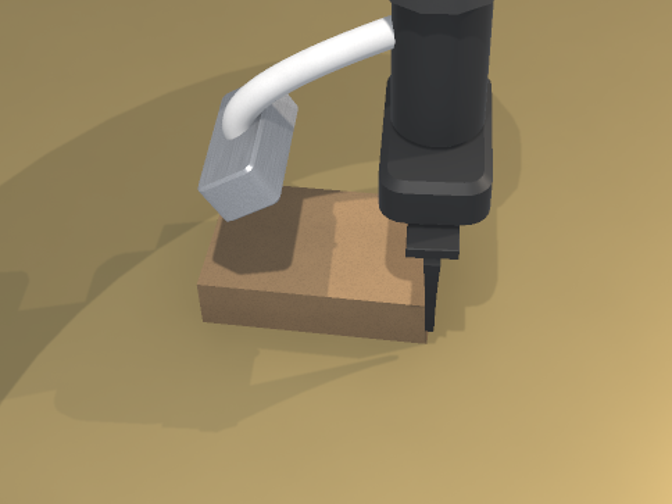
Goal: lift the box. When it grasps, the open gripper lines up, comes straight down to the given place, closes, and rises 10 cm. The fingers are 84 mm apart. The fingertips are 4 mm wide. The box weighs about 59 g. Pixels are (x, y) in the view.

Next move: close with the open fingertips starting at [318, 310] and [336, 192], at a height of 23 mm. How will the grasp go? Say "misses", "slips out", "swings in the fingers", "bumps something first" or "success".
success
